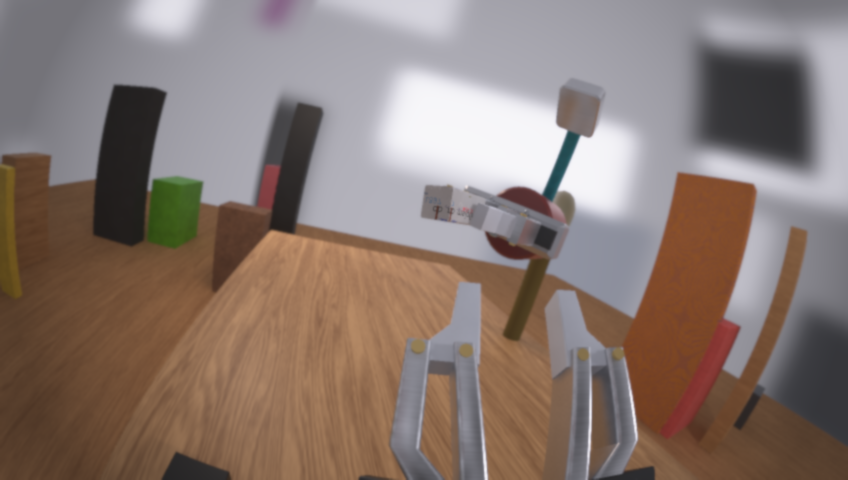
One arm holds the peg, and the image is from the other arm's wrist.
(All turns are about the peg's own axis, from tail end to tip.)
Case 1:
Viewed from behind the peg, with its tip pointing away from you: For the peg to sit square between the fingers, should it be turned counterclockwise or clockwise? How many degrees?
Counterclockwise, 14 degrees
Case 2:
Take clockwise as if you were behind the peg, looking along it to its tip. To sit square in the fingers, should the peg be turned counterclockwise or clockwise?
Counterclockwise
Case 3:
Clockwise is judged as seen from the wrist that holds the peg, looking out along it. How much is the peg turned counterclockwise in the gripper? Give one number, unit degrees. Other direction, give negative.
-14
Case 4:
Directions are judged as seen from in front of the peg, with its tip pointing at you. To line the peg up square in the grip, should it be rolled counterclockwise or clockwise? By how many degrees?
Clockwise, 14 degrees
